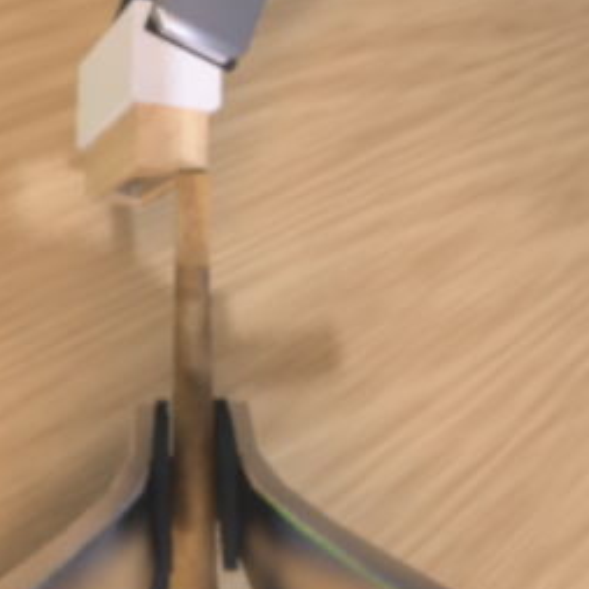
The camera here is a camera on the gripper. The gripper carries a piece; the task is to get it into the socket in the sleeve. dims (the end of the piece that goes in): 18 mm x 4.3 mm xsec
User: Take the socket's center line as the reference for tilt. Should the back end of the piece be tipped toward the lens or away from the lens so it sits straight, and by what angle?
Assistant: Toward the lens, 17°

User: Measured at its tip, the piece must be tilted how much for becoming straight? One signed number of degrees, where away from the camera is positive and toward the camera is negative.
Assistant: +17°

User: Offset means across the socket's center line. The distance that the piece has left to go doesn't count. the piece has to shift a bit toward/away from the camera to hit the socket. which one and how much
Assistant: away, 28 mm

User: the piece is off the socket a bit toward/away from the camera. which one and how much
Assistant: toward, 28 mm

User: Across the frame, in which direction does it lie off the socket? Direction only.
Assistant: right

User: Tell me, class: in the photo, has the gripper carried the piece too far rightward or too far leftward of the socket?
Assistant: It has carried it too far rightward.

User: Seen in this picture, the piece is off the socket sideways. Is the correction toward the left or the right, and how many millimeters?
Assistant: Toward the left, 7 mm
